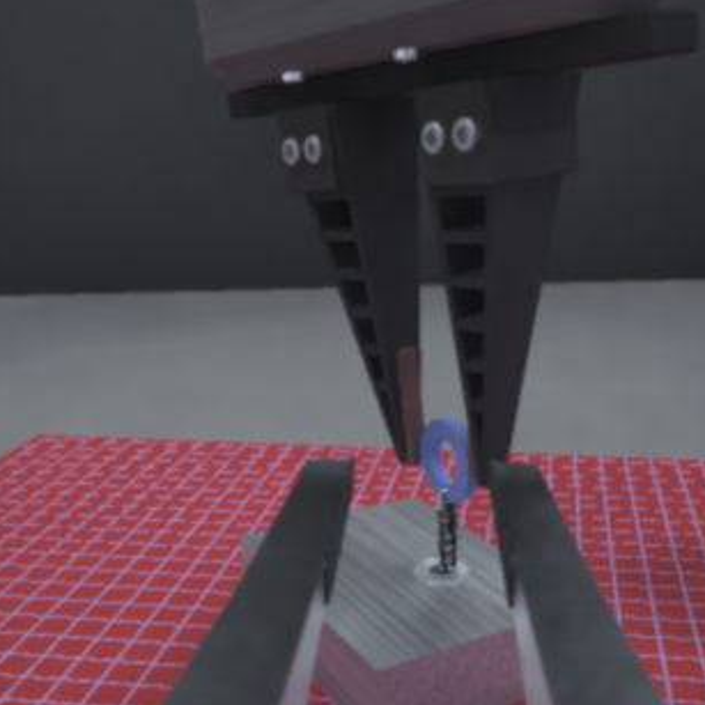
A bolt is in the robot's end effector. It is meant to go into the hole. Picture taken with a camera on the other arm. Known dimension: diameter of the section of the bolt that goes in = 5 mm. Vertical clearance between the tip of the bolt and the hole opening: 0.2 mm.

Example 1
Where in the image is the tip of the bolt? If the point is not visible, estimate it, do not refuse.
[446, 566]
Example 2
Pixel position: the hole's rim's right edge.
[453, 568]
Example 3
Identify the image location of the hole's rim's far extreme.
[441, 563]
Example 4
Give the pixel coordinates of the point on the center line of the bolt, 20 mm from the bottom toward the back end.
[448, 485]
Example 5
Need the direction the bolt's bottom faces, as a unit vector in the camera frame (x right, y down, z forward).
[-0.01, 0.93, 0.36]
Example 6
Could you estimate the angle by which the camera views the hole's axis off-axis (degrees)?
64
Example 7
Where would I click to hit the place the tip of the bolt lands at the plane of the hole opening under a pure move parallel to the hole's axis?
[446, 566]
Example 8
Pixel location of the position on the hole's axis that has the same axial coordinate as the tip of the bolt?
[441, 567]
